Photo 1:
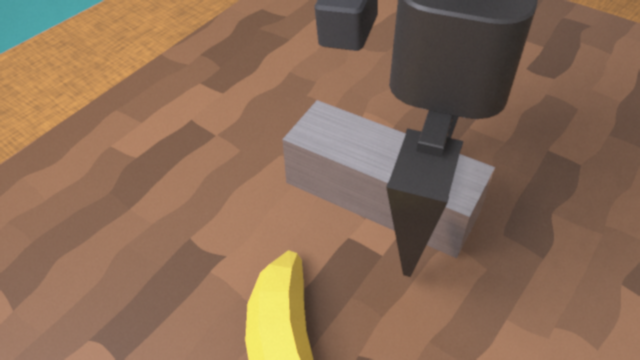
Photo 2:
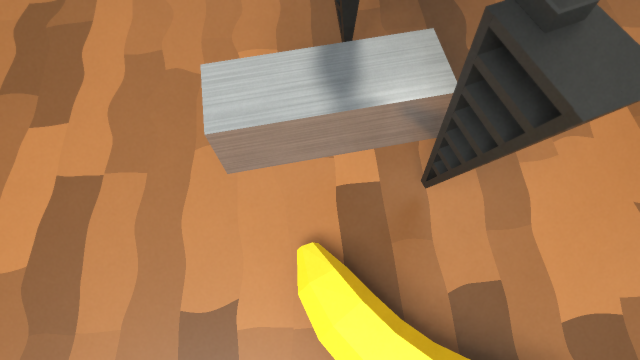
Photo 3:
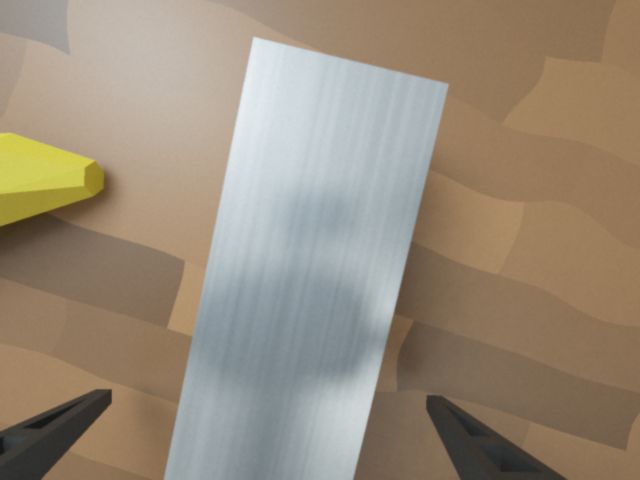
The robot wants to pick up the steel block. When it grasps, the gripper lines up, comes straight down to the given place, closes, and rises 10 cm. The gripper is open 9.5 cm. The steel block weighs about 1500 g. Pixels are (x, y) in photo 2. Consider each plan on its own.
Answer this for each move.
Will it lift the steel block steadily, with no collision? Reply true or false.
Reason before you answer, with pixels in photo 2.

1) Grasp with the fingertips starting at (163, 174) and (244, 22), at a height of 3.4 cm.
Way in: clear.
The fingers overlap it by 0.6 cm from their tips.
They meet a corner or a slope.
That's too steep for friction to hold.
Answer: false

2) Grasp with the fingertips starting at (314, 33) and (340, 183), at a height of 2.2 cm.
Way in: clear.
The fingers overlap it by 1.7 cm from their tips.
Width at the pads: 4.1 cm
Once gripped, the pads press on it head-on.
Weight: about 1500 g
Center of mass: (327, 103), 0.1 cm horizontally from the middle of where it's gripped
The pads can hold that.
Answer: true

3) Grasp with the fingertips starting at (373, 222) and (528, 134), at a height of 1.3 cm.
Way in: clear.
Between the pads: nothing. They close 2.4 cm to the side of it.
Answer: false

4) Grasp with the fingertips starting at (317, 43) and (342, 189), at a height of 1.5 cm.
Way in: clear.
The fingers overlap it by 2.5 cm from their tips.
Width at the pads: 4.1 cm
Once gripped, the pads press on it head-on.
Weight: about 1500 g
Center of mass: (327, 103), 0.1 cm horizontally from the middle of where it's gripped
The pads can hold that.
Answer: true
